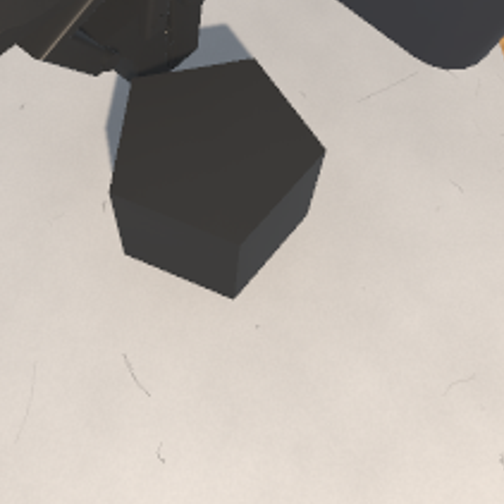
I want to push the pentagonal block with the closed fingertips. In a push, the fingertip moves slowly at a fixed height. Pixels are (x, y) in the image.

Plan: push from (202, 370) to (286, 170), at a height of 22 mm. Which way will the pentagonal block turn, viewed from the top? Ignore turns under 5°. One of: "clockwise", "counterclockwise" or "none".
counterclockwise
